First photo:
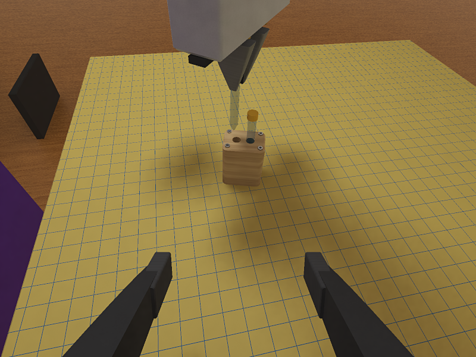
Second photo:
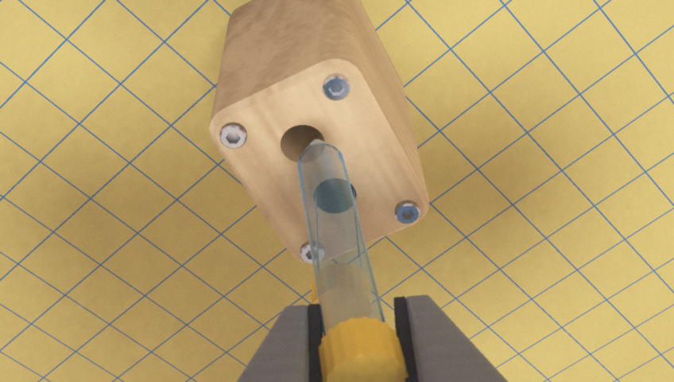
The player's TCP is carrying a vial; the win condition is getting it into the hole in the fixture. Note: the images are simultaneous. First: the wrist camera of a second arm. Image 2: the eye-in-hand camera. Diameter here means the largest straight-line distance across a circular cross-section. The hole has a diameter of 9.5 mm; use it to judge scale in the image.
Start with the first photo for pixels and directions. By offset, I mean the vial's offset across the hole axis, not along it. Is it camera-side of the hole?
No.
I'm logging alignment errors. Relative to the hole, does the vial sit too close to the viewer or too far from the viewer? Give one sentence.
It sits too far from the viewer.
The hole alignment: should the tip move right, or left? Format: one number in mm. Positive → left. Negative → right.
-3.6
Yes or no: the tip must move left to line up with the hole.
no
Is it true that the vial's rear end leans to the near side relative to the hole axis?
no
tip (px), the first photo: [233, 129]
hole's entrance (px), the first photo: [236, 139]
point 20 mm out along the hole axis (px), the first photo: [237, 125]
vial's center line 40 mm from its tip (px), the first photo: [234, 95]
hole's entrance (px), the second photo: [302, 144]
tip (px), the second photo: [316, 144]
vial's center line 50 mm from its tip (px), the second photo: [349, 304]
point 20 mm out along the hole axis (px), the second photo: [303, 198]
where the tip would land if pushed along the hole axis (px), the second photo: [315, 120]
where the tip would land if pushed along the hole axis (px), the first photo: [233, 136]
